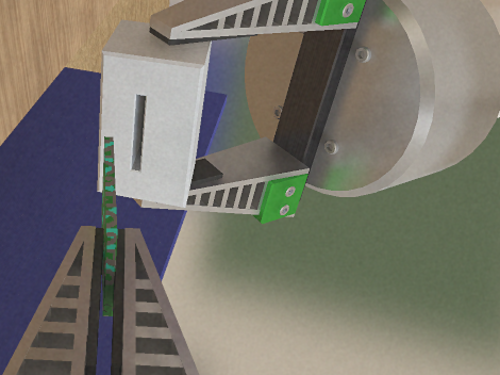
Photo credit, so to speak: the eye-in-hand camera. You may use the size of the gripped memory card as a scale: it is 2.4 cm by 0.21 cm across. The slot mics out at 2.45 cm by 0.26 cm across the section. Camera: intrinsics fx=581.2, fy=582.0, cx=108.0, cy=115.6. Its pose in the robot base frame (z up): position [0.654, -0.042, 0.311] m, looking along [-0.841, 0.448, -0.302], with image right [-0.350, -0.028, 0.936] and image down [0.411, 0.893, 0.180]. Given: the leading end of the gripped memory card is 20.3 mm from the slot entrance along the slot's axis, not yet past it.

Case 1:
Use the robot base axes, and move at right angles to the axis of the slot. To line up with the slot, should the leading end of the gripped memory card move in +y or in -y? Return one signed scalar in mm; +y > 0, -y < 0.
0.0

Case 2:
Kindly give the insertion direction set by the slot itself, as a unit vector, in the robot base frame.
[-0.99, -0.07, -0.11]

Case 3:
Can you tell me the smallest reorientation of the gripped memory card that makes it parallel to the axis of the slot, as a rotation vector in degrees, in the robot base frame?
[-1, 15, -3]

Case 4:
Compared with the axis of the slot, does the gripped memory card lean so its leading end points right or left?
Left

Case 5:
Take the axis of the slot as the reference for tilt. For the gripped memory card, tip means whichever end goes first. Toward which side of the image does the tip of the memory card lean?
Left

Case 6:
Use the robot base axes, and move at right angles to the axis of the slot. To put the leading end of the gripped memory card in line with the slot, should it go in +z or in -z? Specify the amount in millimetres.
+z, 3.5 mm
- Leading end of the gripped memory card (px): (107, 175)
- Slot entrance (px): (137, 134)
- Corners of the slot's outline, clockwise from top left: (136, 95), (145, 96), (139, 171), (130, 170)
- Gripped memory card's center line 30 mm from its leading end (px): (109, 270)
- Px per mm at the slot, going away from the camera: 3.0
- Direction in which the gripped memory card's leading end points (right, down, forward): [-0.02, -0.56, 0.83]
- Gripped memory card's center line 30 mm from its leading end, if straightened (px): (70, 261)
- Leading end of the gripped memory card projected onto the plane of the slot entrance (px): (125, 133)
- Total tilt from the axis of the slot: 16°
